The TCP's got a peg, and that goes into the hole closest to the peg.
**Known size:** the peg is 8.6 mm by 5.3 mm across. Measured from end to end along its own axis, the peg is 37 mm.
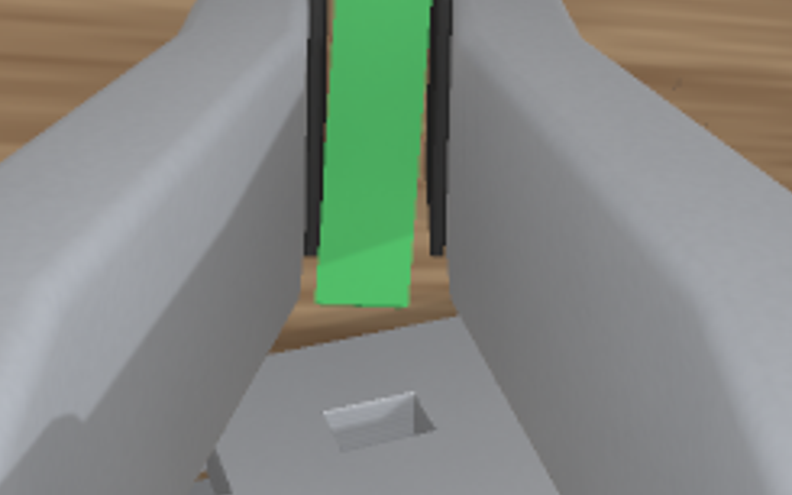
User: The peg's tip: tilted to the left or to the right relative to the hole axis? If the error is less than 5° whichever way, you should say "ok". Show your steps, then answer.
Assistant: Tip at (361, 293)
20 mm back along its center line: (375, 92)
If it were straight, that would be at (366, 92)
The difference has a component of 9.5 px to the right
At about 10.85 px/mm, that's 9.5 / 10.85 = 0.9 mm
Its tail end leans asin(0.9 / 20) = 3° that way, so its tip points to the left
So: ok
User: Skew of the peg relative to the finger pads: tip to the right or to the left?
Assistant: Left
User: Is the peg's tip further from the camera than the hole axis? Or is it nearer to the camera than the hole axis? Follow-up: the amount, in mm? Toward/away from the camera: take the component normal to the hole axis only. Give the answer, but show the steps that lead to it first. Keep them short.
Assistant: Tip at (361, 293), hole at (379, 421)
Gap along the axis ≈ 11.7 mm
Pushed straight in, it lands at (358, 408)
Its miss has a component of 12.7 px further from the camera
Scale that way ≈ 6.75 px/mm
Offset = 12.7 / 6.75 = 1.9 mm
So: 1.9 mm further
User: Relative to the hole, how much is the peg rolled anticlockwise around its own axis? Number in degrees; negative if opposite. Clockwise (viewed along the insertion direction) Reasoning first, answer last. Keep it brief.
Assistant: Across its tip, its midline runs from (321, 292) to (401, 295)
Matched to the hole, that would run from (323, 299) to (399, 287)
So it's rolled about 19° clockwise
So: -19
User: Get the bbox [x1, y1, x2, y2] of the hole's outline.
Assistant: [323, 392, 436, 451]
